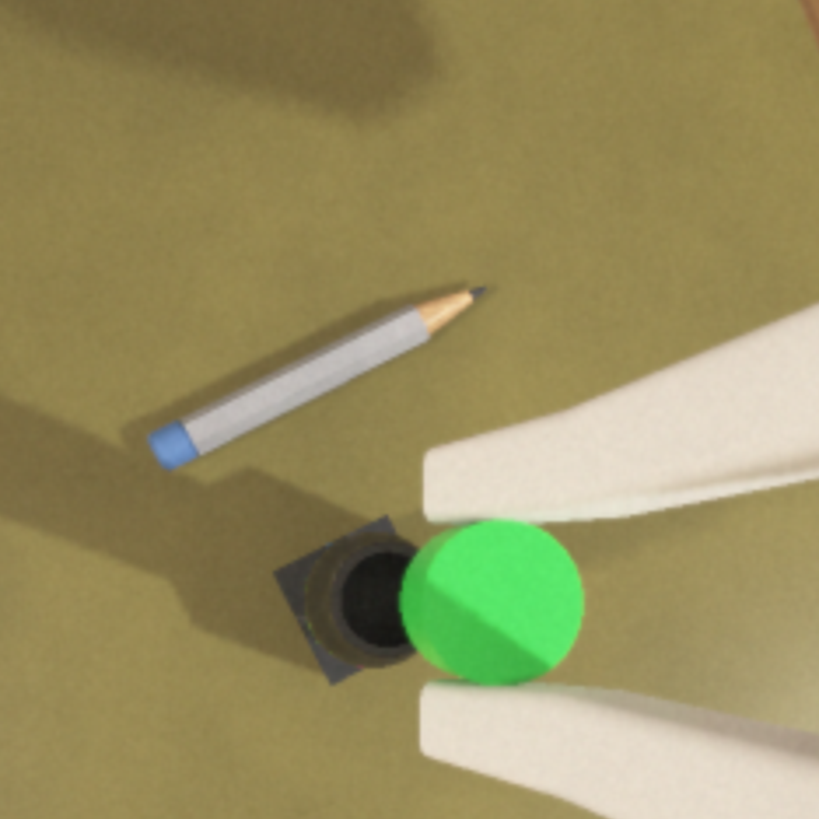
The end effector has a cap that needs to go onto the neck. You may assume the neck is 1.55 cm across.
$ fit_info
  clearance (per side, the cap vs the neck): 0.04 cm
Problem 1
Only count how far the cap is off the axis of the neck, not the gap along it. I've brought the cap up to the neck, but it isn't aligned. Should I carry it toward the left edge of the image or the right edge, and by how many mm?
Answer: The left edge, 10.6 mm
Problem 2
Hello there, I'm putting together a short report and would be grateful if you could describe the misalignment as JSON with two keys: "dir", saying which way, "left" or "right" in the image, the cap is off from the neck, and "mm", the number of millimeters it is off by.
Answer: {"dir": "right", "mm": 10.6}
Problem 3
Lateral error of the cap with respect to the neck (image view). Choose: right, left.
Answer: Right
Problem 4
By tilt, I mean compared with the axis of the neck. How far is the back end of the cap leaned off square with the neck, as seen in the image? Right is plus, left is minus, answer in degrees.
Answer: 6°
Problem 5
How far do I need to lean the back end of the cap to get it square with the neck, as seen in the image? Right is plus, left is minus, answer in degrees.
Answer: -6°
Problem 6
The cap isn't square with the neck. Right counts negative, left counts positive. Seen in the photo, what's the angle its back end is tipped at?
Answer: -6°
